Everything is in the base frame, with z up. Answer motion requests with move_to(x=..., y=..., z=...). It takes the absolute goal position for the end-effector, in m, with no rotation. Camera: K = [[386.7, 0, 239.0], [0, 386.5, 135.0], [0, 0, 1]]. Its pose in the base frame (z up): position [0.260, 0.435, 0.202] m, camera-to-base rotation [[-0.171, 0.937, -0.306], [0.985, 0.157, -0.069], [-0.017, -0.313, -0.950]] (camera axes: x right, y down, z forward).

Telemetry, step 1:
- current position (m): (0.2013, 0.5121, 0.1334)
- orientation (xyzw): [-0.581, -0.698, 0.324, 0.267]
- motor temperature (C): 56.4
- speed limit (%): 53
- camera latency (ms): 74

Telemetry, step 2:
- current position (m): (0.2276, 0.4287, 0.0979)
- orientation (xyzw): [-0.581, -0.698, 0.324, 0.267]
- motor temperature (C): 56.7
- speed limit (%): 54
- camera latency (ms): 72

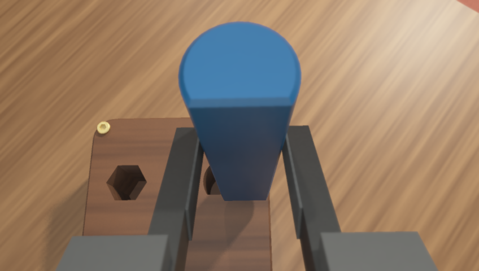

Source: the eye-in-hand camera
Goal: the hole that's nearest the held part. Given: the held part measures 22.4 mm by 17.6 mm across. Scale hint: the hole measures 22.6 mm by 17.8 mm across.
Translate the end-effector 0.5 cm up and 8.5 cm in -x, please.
move_to(x=0.1426, y=0.4287, z=0.1029)

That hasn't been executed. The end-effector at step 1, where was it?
(0.2013, 0.5121, 0.1334)

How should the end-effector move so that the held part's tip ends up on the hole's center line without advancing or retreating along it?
move_to(x=0.2248, y=0.4195, z=0.0979)
